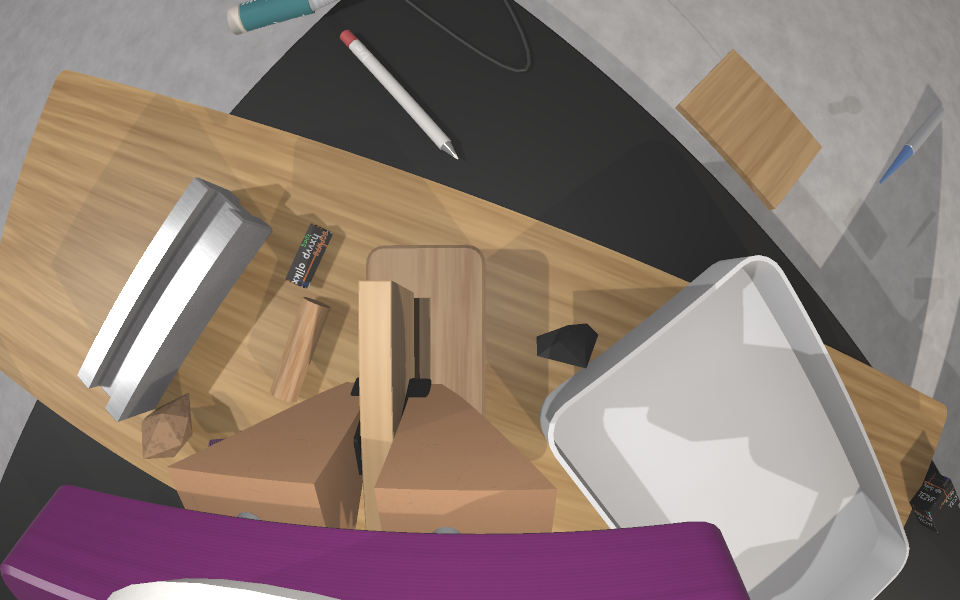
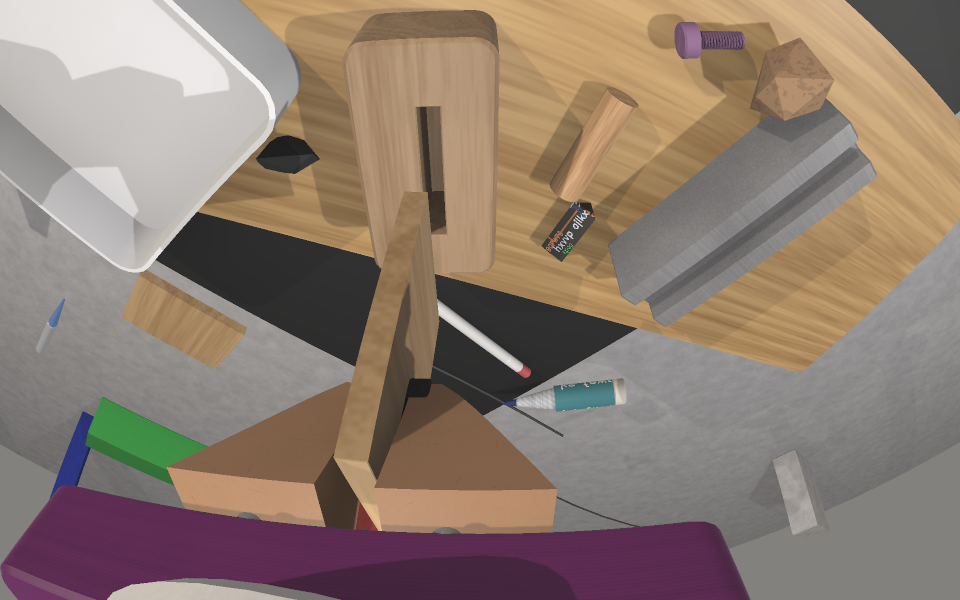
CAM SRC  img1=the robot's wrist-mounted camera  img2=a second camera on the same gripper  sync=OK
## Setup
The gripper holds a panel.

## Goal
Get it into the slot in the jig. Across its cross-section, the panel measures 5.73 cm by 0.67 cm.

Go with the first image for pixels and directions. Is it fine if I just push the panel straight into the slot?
No. Swing the panel's back end 4° left, pivoting on its leading end. Shift the panel 3 mm toward the bottom of the picture. Then push it straight in.

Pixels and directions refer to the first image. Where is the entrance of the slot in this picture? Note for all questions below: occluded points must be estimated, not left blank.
[420, 364]

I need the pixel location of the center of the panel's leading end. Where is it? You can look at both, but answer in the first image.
[405, 373]

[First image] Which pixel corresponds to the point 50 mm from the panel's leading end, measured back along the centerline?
[391, 397]

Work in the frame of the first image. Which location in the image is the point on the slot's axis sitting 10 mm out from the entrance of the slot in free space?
[417, 367]

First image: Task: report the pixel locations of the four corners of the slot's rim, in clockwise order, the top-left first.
[410, 297], [429, 297], [430, 429], [412, 428]

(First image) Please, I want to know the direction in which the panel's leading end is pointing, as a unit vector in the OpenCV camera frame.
[-0.07, 0.02, 1.00]

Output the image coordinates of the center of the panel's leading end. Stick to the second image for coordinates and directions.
[423, 263]

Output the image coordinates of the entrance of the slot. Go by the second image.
[432, 176]

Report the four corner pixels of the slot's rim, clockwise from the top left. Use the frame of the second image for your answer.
[416, 107], [439, 107], [446, 235], [426, 235]

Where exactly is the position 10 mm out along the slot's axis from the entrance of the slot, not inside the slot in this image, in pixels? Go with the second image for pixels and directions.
[430, 191]

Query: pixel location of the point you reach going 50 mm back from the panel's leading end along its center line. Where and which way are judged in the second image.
[396, 399]

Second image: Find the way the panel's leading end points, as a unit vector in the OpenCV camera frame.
[0.07, -0.75, 0.66]

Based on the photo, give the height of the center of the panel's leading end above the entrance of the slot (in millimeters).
46 mm

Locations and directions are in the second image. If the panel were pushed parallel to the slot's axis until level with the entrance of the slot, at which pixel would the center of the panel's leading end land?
[433, 182]

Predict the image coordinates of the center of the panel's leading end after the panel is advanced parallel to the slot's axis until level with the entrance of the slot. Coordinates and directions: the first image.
[419, 358]

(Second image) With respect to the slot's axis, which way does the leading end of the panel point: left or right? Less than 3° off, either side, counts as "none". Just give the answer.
Right

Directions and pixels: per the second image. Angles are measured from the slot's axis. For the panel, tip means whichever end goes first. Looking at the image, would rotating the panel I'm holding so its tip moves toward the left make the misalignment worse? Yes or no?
No
